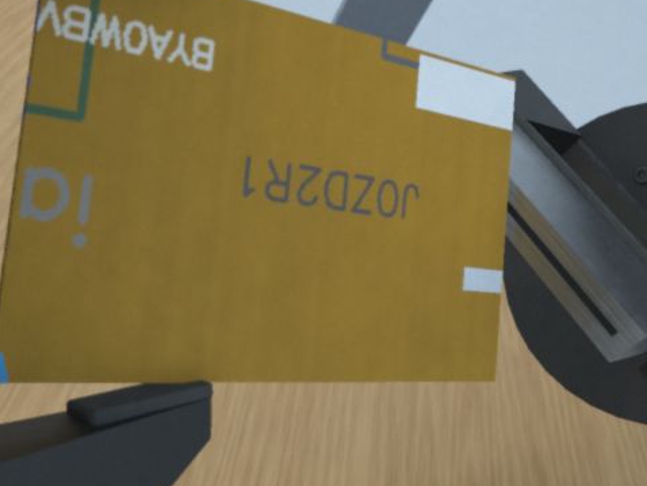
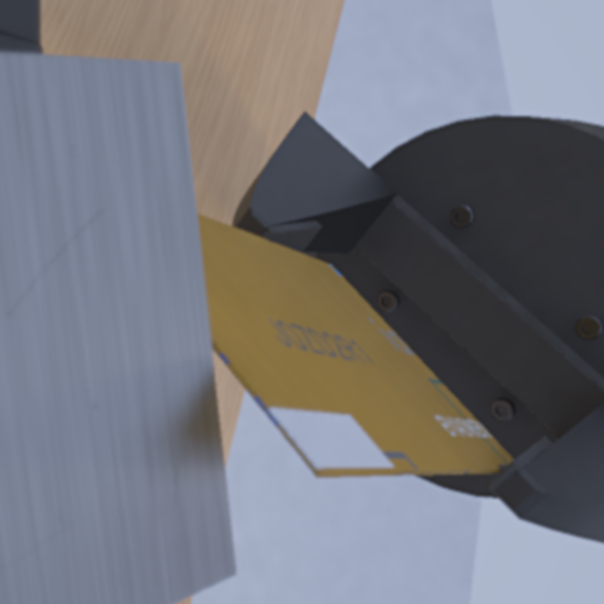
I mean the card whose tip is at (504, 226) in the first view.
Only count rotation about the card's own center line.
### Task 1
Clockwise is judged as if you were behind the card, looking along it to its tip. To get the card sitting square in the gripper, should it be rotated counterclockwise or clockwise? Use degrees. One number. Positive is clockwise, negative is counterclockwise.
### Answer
1.6
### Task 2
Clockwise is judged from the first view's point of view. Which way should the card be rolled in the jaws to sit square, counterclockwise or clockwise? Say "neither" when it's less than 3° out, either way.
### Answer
neither
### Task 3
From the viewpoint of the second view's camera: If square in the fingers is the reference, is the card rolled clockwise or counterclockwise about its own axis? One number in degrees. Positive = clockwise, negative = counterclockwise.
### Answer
1.6
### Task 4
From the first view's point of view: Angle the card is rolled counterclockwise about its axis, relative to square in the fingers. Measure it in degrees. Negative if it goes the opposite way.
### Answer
1.6
